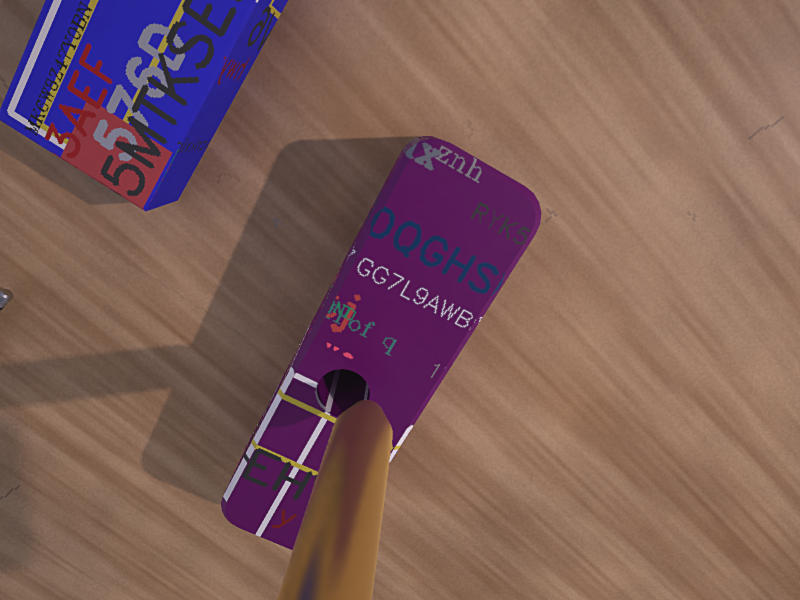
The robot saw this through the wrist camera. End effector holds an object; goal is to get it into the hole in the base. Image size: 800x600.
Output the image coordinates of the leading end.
[367, 414]

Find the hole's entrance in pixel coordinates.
[342, 393]

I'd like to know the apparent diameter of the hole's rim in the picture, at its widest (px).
54

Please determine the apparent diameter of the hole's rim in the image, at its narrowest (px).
48

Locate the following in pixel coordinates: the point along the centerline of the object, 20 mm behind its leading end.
[353, 476]

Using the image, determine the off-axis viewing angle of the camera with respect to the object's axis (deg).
32.2

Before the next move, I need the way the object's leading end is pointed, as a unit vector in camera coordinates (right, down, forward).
[0.06, -0.33, 0.94]

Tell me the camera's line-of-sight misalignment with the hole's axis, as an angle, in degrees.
29.6

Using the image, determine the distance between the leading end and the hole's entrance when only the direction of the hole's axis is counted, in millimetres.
9.1

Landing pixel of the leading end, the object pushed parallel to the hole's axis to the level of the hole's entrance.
[369, 392]

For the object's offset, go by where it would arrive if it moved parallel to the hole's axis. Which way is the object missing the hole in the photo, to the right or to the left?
It's missing it to the right.

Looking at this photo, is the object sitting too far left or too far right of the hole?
It's sitting too far right.

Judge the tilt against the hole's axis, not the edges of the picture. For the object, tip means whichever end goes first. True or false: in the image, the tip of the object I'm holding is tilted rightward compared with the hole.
True

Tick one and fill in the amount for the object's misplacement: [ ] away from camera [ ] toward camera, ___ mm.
Toward camera, 1.2 mm

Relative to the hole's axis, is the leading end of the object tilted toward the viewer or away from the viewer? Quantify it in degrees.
0.8 degrees toward

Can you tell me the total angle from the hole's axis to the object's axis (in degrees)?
3.5
